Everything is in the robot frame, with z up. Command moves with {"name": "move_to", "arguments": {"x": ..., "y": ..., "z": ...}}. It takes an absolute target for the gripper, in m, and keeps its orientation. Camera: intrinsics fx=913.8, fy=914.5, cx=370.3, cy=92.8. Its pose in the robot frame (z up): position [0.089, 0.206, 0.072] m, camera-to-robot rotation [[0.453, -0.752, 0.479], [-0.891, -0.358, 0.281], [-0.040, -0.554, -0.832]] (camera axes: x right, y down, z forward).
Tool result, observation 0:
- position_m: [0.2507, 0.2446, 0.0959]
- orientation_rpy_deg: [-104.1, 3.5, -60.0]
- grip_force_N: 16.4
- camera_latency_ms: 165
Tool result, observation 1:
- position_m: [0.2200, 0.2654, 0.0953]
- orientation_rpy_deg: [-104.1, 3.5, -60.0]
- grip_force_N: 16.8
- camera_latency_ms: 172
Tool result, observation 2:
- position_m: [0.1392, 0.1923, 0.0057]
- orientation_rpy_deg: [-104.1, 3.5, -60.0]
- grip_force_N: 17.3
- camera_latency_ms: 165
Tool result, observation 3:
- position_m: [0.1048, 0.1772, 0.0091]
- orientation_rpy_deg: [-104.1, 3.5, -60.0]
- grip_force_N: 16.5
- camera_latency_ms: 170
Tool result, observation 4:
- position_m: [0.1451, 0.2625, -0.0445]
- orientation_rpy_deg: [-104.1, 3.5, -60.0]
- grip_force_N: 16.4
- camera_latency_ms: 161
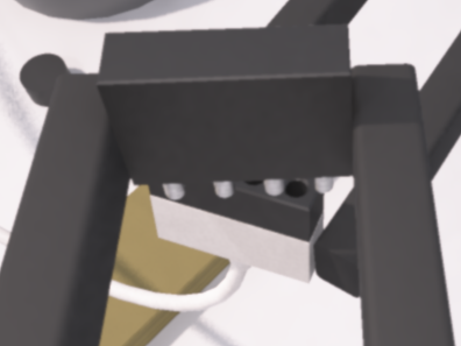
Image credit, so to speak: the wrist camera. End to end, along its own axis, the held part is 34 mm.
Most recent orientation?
[-104.1, 3.5, -60.0]
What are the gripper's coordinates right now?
[0.1451, 0.2625, -0.0445]
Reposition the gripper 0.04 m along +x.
{"name": "move_to", "arguments": {"x": 0.1851, "y": 0.2625, "z": -0.0445}}
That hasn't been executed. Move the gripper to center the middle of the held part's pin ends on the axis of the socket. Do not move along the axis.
{"name": "move_to", "arguments": {"x": 0.1542, "y": 0.2723, "z": -0.0463}}
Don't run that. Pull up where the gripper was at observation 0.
[0.2507, 0.2446, 0.0959]
